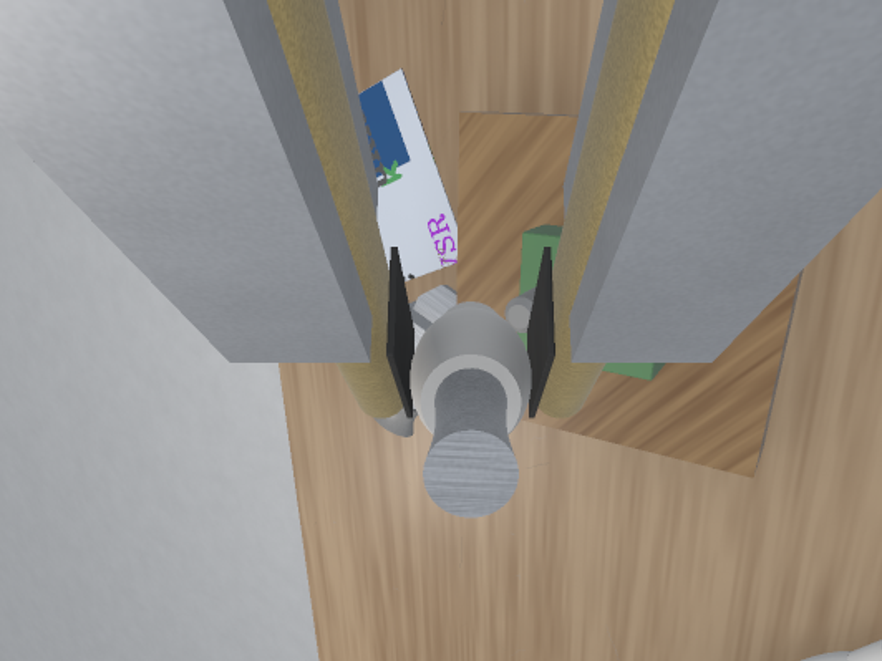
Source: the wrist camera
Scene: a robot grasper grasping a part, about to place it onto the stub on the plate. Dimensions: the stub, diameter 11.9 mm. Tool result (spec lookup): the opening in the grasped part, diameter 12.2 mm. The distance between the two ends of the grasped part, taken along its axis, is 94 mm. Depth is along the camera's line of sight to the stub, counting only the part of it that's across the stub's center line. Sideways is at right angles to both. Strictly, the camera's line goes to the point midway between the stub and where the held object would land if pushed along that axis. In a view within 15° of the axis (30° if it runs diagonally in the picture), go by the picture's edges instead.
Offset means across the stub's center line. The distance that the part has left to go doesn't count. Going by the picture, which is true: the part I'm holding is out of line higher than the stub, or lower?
higher
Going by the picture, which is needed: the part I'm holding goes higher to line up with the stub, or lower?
lower
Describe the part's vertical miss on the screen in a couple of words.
Too far up
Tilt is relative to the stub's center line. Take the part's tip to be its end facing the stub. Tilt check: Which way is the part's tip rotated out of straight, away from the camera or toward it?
The tip is rotated 27° away from the camera.
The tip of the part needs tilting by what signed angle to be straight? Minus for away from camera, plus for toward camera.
+27°
